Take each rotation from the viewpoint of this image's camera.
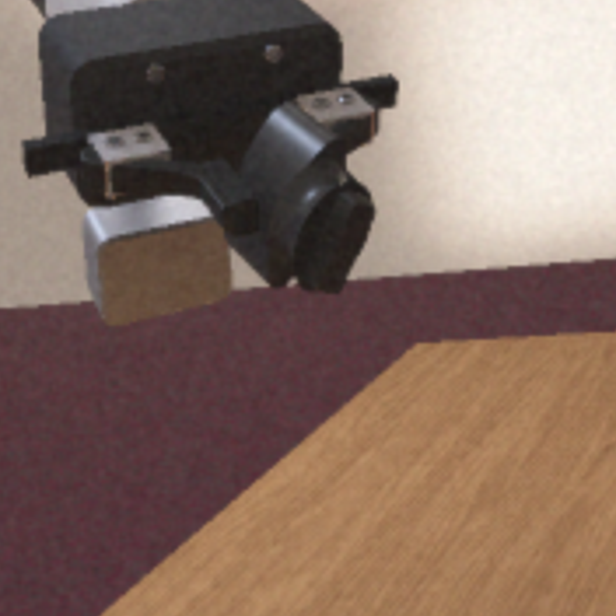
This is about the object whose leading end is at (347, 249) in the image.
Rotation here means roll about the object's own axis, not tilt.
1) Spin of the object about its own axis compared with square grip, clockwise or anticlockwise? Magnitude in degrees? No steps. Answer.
27.3° clockwise

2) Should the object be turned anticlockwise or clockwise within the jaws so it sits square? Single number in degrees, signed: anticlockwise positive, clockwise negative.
27.3
